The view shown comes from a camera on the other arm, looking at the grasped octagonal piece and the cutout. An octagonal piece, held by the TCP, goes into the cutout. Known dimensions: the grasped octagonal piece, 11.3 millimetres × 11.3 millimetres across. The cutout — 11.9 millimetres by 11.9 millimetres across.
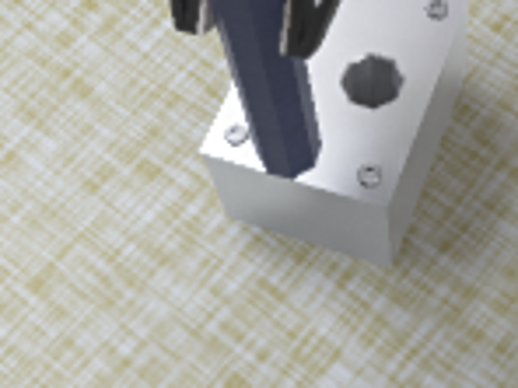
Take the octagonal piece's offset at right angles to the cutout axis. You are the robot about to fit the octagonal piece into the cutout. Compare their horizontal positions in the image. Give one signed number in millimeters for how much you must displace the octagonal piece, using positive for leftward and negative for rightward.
-18.0 mm
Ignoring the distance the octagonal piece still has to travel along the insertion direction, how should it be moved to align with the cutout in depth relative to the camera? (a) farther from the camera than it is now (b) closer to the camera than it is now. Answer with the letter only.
a
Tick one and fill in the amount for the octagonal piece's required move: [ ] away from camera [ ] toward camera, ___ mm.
Away from camera, 22.1 mm
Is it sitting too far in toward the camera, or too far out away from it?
Too far in toward the camera
